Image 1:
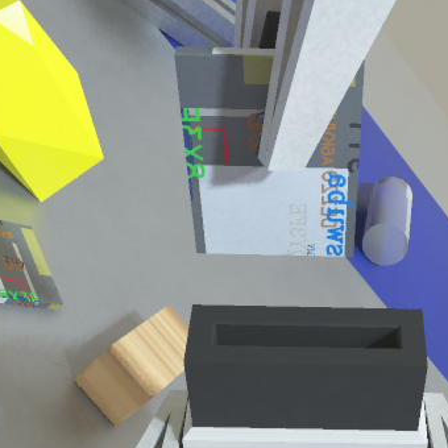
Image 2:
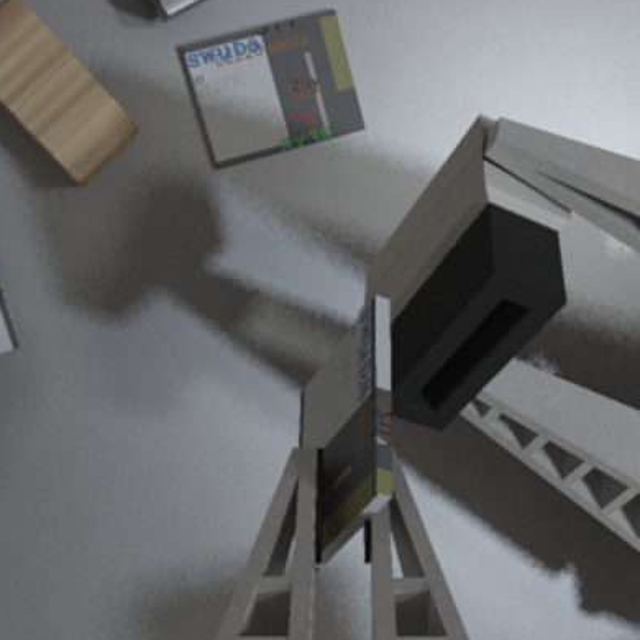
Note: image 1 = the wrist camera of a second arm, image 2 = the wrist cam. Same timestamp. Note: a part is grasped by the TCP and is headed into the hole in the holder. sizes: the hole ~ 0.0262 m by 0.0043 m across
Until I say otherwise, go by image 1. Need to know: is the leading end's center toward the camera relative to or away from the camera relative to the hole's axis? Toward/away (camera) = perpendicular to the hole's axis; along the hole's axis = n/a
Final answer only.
Away
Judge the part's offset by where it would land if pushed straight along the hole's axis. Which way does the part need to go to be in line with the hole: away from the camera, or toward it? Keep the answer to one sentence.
It needs to go toward the camera.
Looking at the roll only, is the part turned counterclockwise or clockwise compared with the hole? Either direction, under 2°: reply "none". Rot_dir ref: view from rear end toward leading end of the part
none
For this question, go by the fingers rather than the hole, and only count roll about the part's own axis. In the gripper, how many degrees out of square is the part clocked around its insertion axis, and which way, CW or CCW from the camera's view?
26.4° CW
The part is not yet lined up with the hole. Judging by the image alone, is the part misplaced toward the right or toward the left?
Toward the left
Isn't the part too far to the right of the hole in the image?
No
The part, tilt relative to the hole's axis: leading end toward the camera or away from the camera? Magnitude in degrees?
Away, 0.6°
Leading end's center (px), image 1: (275, 251)
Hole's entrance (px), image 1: (306, 334)
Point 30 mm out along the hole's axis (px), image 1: (308, 147)
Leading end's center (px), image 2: (342, 348)
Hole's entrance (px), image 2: (465, 359)
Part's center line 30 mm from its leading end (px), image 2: (339, 528)
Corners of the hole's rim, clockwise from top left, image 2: (502, 299), (529, 310), (433, 412), (408, 404)
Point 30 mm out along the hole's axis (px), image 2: (475, 536)
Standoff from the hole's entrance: 1 mm
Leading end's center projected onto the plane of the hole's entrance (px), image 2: (342, 343)
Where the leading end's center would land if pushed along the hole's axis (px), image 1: (275, 256)
